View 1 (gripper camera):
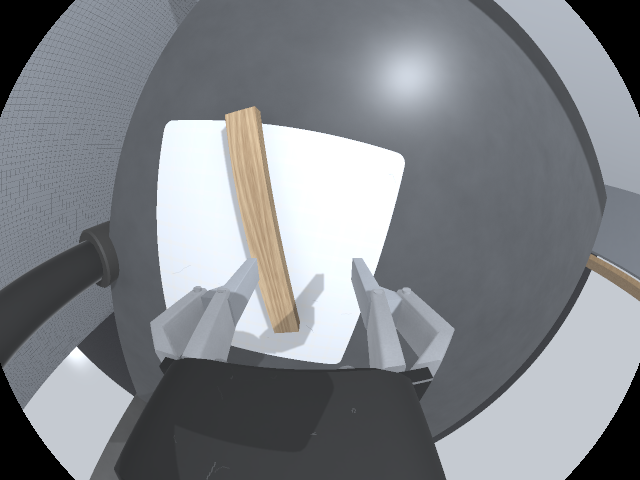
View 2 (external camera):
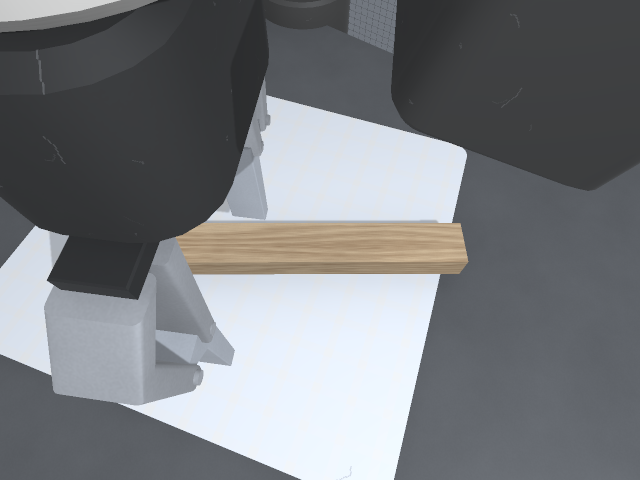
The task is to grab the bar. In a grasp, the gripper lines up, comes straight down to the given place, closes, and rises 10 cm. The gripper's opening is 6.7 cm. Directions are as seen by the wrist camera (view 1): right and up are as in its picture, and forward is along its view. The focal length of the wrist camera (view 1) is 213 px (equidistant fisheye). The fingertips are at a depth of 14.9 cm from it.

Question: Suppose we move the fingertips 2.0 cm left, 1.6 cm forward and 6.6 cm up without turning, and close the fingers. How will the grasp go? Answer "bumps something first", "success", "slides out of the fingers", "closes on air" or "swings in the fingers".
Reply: bumps something first

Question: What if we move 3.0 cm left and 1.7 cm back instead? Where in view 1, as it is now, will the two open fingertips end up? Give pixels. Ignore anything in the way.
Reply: (211, 271) and (308, 273)

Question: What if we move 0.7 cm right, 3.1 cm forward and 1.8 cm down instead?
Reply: (276, 284) and (353, 284)
